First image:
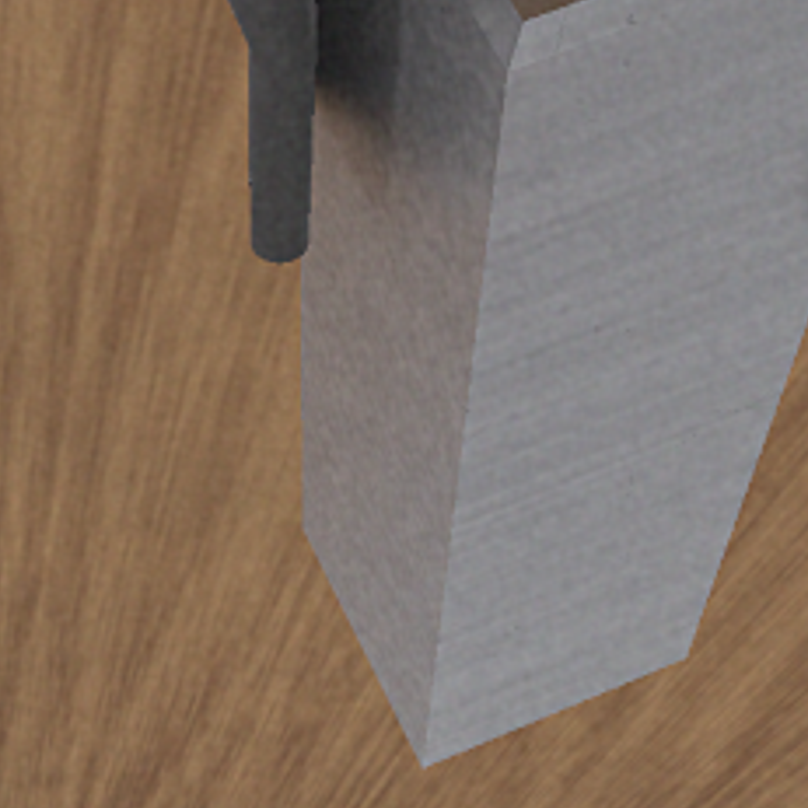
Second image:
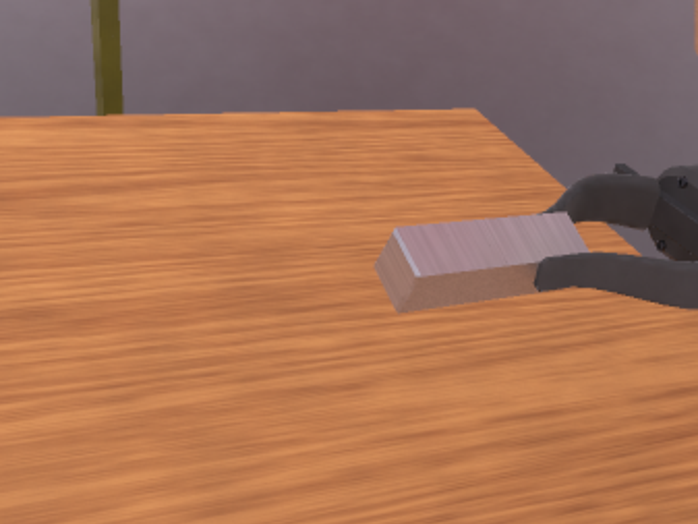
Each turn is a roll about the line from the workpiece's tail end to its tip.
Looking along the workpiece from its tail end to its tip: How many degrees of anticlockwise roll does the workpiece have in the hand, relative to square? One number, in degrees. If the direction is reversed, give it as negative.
23

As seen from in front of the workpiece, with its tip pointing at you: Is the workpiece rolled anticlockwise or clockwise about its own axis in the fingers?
Clockwise

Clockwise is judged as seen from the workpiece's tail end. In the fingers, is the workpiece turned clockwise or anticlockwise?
Anticlockwise
